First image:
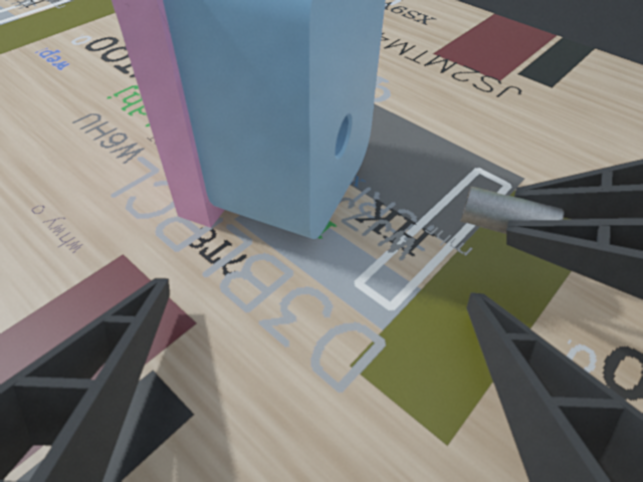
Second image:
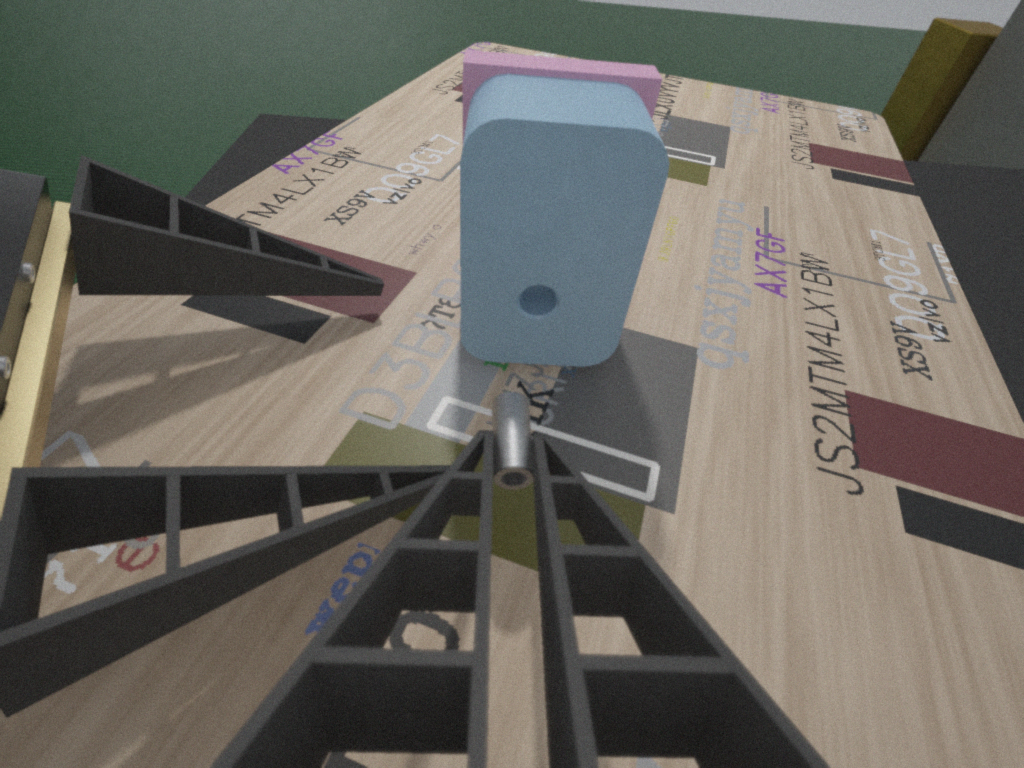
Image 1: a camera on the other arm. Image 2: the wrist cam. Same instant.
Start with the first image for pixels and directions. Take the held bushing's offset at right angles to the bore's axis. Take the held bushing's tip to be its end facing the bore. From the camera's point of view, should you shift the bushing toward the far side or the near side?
The far side

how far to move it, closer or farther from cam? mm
farther, 3.5 mm

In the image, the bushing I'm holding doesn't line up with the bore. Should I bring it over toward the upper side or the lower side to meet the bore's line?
upper

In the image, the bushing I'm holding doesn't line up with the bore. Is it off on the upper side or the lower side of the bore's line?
lower

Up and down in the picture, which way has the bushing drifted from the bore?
Down
